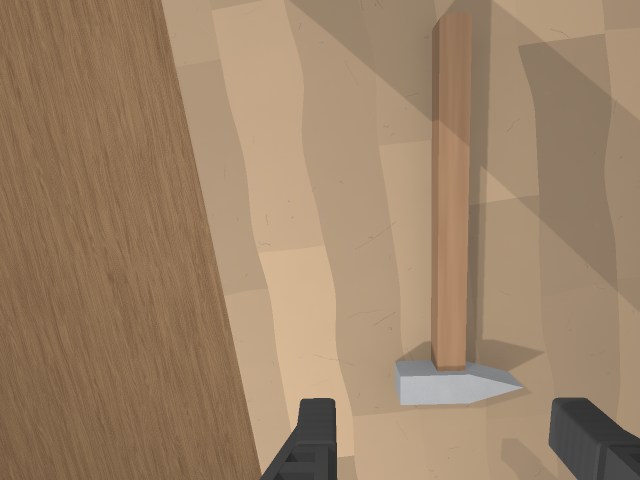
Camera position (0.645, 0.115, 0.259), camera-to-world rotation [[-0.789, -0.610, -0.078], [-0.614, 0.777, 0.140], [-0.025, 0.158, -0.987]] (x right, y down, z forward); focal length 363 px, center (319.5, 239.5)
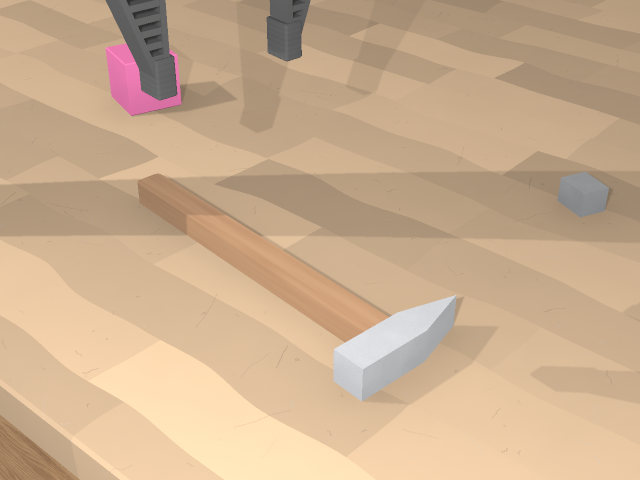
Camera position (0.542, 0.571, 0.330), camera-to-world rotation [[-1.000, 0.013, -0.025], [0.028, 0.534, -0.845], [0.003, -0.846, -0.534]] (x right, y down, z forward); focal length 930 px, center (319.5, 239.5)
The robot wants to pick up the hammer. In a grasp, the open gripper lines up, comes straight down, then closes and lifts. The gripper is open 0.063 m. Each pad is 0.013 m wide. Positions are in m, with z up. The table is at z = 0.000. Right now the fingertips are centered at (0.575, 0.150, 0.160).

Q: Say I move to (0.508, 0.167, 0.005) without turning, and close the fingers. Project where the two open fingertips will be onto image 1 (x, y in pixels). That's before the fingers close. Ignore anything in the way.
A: (389, 353) and (475, 353)

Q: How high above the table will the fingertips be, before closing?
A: 0.005 m

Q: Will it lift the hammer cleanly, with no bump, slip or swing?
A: Yes
